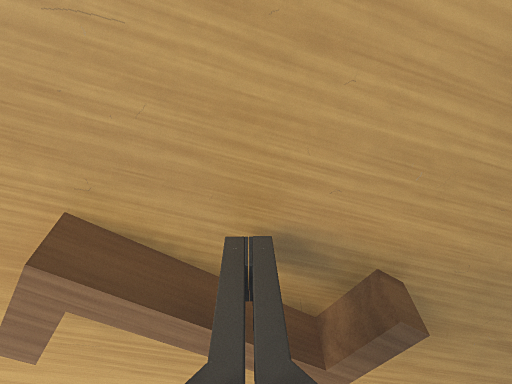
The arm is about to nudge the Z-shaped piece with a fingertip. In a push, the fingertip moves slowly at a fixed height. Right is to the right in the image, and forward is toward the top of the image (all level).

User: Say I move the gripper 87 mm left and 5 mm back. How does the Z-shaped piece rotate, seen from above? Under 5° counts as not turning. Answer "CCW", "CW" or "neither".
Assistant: CCW

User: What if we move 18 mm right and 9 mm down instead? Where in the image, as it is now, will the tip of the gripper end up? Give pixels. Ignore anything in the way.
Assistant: (291, 239)
